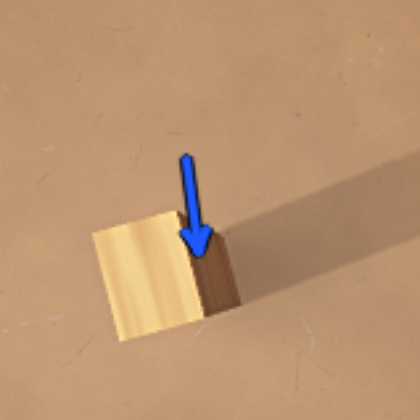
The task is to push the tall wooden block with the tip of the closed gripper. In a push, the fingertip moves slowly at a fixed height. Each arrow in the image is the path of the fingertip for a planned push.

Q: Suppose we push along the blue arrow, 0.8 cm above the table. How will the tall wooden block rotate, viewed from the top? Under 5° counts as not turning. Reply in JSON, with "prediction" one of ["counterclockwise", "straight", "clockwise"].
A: {"prediction": "straight"}
